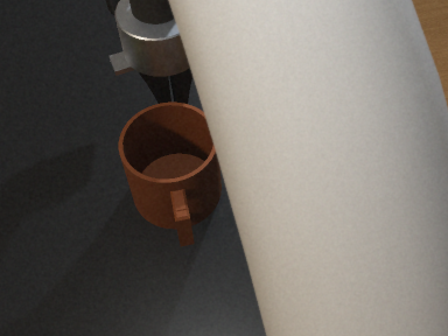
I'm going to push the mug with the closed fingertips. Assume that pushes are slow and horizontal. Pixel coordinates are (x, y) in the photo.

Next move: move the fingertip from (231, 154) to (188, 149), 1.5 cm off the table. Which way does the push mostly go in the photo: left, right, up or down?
left

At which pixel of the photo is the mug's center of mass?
(174, 175)

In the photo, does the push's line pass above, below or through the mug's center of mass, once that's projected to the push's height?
Above it

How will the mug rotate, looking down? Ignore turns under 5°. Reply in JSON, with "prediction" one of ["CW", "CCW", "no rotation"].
{"prediction": "CCW"}
